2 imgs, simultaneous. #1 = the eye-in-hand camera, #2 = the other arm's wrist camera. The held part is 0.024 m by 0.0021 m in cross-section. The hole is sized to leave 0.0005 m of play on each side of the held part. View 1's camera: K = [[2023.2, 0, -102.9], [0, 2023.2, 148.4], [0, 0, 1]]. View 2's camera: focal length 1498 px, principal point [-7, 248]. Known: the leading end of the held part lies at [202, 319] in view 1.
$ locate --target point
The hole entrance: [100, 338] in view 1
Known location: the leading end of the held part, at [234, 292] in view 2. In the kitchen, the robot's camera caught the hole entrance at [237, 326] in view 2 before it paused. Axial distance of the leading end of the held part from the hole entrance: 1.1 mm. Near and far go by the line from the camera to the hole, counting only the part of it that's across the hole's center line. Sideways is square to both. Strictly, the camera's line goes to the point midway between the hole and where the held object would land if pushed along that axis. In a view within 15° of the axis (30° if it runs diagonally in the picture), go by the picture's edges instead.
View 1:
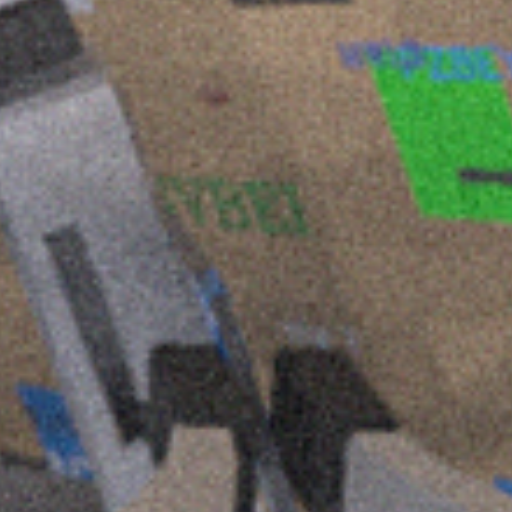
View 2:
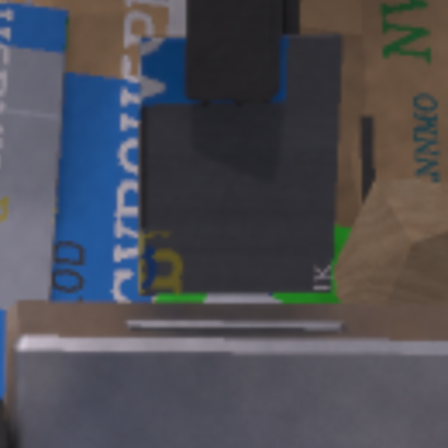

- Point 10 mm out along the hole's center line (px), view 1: [112, 368]
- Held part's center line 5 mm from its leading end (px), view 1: [209, 332]
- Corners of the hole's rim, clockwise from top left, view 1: [48, 238], [75, 228], [152, 437], [125, 446]
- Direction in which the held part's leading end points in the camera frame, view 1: [0.00, -0.18, 0.98]
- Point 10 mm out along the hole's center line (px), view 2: [242, 244]
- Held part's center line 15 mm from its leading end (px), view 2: [237, 174]
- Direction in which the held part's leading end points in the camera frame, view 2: [0.02, 0.97, 0.26]
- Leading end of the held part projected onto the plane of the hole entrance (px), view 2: [233, 301]
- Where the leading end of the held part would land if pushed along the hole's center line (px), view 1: [200, 316]
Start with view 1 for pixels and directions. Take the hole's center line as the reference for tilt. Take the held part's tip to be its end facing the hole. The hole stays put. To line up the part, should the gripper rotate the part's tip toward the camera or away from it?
Rotate the tip 2° toward the camera.
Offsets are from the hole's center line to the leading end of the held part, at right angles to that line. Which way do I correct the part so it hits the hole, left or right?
left
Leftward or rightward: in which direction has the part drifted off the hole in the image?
Rightward
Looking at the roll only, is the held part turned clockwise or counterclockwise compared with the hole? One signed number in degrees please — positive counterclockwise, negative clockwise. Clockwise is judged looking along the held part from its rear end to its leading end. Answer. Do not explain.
-1
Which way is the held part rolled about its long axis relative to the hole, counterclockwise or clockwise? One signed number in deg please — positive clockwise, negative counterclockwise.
1
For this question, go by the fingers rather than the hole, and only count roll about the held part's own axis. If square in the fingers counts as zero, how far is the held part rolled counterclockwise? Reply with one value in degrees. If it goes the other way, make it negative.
21
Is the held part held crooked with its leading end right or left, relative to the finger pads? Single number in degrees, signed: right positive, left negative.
0
